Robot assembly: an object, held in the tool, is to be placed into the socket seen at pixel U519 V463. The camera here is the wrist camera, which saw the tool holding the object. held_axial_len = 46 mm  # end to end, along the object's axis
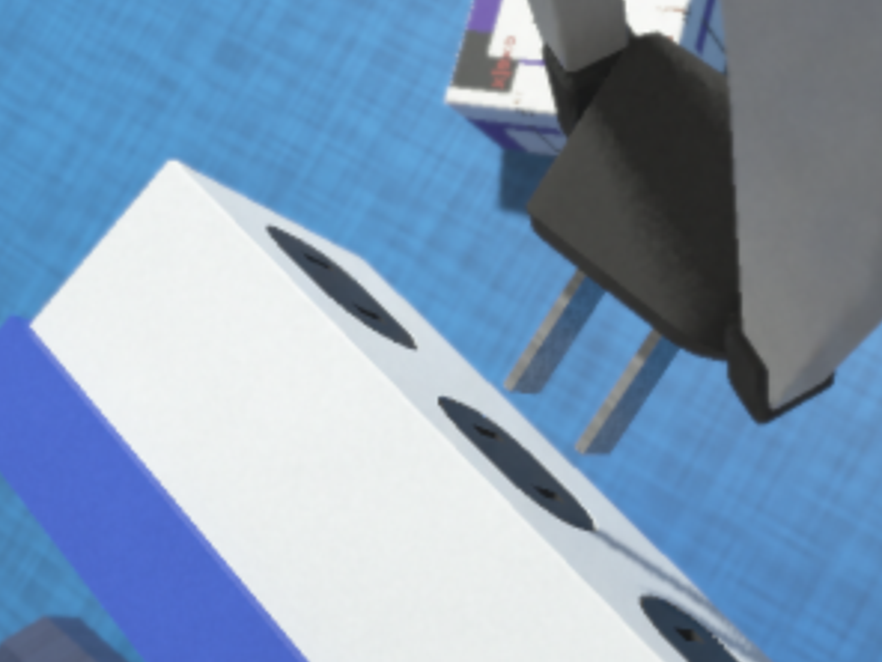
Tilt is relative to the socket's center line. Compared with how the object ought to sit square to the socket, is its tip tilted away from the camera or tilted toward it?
Away from the camera
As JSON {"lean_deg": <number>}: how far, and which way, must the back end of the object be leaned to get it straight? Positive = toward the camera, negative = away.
{"lean_deg": -7.6}
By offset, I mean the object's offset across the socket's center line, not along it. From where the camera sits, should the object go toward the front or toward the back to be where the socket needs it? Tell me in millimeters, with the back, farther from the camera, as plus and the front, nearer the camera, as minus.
+16.1 mm
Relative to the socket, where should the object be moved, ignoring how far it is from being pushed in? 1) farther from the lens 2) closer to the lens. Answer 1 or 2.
1
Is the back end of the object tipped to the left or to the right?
left
